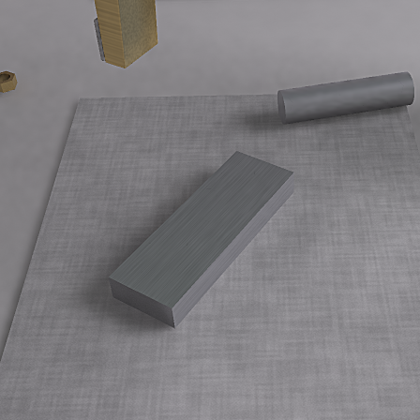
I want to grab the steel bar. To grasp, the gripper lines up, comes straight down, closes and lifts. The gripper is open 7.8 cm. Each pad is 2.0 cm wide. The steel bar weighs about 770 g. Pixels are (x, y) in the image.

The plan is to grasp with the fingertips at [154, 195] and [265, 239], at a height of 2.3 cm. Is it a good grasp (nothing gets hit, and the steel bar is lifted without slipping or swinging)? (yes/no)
no
